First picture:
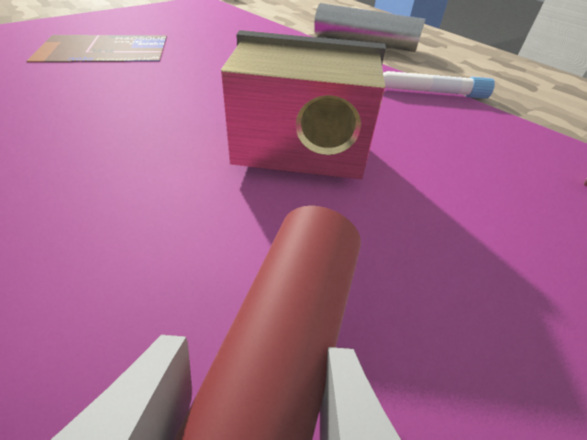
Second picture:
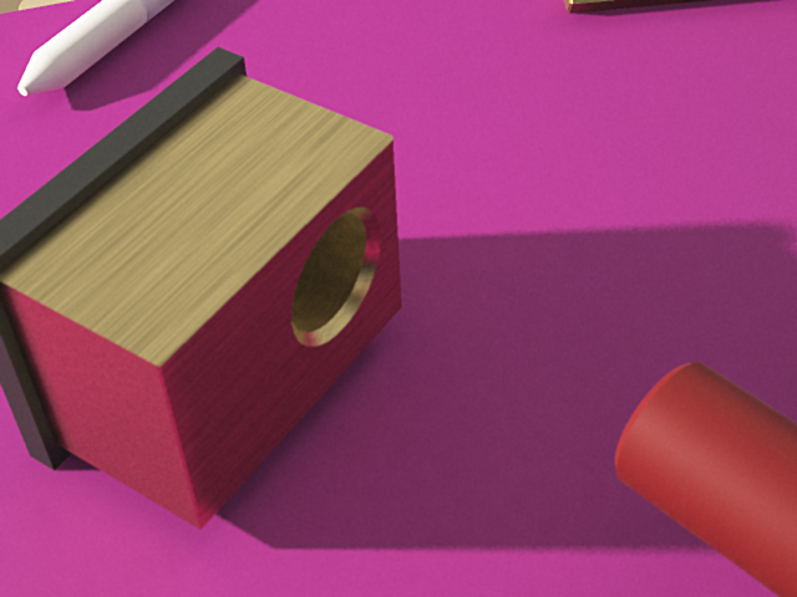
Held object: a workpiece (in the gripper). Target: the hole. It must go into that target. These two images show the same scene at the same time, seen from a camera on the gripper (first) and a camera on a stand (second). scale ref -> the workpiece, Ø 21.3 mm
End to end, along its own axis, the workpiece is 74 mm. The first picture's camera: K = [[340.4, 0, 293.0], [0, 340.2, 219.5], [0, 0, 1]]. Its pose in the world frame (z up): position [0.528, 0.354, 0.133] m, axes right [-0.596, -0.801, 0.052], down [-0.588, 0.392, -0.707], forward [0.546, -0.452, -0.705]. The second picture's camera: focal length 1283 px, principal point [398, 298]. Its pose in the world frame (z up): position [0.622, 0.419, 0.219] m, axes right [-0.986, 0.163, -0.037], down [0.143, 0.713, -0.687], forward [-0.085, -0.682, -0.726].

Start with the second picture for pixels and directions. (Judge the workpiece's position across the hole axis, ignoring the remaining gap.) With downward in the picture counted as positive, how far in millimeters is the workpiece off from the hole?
-1 mm
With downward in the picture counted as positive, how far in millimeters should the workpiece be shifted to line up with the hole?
+1 mm
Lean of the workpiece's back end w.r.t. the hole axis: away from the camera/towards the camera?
Towards
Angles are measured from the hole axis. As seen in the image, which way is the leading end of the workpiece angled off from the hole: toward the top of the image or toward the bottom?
top
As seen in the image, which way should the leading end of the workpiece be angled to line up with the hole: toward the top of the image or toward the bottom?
bottom
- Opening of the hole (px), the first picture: [327, 126]
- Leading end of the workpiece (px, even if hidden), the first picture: [321, 233]
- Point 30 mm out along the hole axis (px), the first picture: [323, 173]
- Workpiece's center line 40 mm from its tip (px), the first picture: [266, 381]
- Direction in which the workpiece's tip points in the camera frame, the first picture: [0.31, -0.66, 0.68]
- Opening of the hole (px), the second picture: [337, 277]
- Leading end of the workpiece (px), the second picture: [655, 417]
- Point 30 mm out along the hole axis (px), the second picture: [492, 350]
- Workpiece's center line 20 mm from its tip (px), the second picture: [769, 496]
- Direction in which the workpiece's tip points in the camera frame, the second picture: [-0.70, -0.50, 0.51]
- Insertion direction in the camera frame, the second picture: [-0.83, -0.39, 0.41]
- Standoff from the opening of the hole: 58 mm
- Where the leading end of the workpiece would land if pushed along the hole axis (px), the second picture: [341, 271]
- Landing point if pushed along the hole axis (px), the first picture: [330, 125]
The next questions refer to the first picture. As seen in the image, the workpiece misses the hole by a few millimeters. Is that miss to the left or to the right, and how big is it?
To the right, 1 mm
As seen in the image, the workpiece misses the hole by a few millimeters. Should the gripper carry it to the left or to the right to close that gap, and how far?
To the left, 1 mm
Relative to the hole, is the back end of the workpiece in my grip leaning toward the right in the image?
No
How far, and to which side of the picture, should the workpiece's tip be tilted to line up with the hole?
12° to the left
